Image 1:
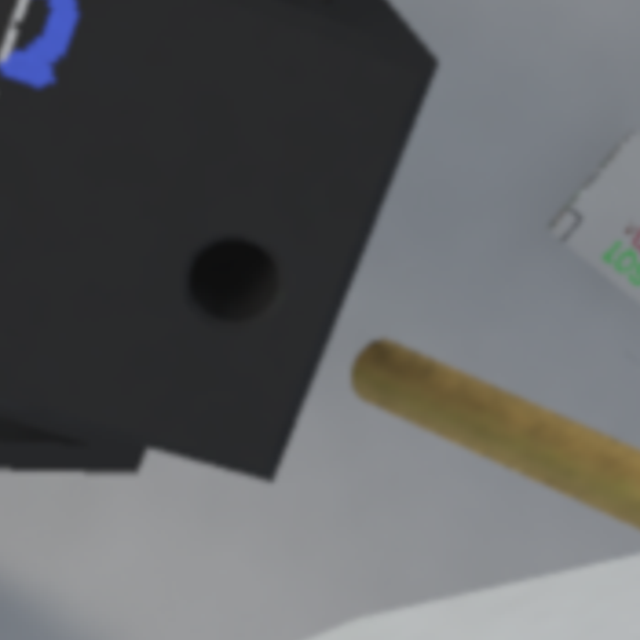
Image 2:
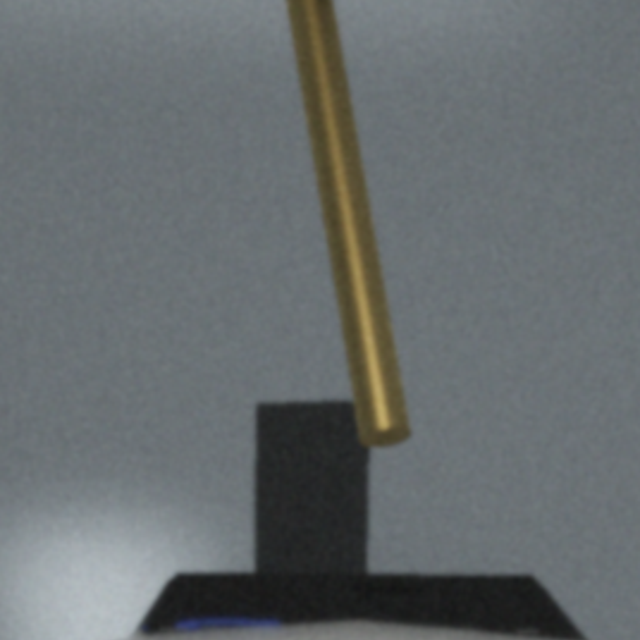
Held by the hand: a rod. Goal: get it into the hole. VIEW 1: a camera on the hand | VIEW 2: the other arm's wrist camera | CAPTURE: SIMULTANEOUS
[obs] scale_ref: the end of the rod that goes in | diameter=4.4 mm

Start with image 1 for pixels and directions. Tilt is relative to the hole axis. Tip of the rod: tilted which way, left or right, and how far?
26° to the left

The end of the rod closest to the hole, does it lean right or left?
It leans left.

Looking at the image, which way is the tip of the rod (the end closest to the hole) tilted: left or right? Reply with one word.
left

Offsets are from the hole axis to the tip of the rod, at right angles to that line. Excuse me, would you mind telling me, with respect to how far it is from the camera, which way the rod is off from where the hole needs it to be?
Too far from the camera

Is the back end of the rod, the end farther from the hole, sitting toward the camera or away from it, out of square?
Away from it

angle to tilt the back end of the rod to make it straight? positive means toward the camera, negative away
+11°

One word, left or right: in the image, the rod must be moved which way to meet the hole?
left
